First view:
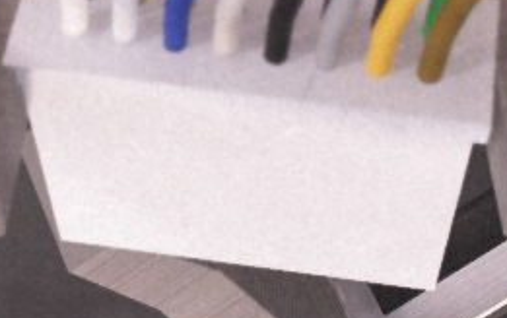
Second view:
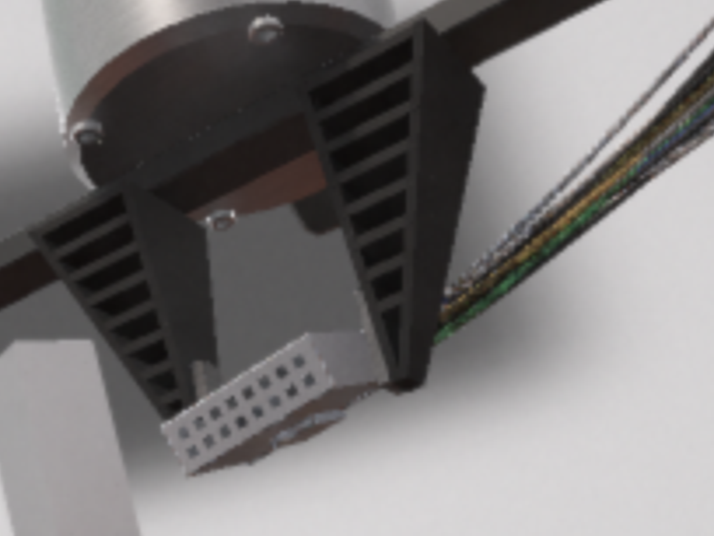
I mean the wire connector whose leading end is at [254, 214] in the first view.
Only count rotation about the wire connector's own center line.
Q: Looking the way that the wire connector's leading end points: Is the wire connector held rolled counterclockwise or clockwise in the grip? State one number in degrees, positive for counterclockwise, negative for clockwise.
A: -9

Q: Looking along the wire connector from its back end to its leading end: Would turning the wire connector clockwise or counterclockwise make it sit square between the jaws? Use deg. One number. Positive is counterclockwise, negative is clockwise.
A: 9
